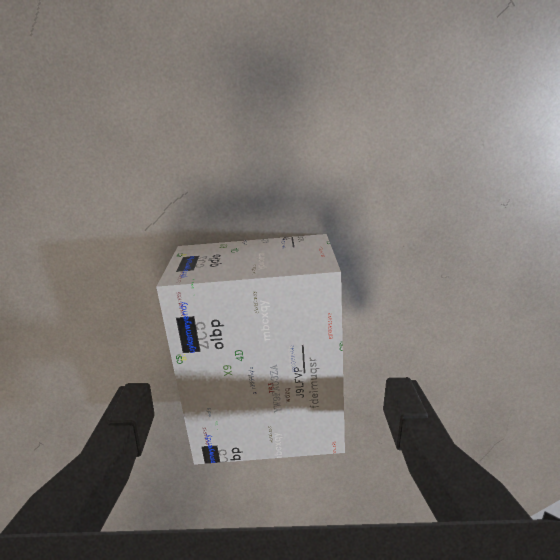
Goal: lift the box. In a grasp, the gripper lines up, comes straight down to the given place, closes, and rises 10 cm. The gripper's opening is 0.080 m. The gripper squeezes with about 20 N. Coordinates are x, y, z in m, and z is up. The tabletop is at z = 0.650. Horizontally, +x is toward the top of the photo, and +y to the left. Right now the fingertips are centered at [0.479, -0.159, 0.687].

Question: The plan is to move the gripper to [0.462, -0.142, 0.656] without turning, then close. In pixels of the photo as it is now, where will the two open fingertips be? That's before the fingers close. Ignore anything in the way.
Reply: [132, 383] and [321, 379]

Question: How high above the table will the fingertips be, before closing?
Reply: 0.006 m

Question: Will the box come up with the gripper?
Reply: No

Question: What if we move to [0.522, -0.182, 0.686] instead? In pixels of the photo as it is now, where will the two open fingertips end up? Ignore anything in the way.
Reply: [211, 283] and [470, 279]

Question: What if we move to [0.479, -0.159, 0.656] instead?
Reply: [170, 349] and [366, 346]

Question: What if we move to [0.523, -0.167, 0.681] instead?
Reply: [163, 275] and [415, 271]

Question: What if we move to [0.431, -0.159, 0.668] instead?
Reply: [176, 460] and [362, 456]

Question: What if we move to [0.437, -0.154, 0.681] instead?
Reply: [154, 474] and [355, 469]

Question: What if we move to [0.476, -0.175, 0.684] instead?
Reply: [200, 399] and [425, 394]

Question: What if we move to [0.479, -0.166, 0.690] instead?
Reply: [169, 405] and [404, 400]
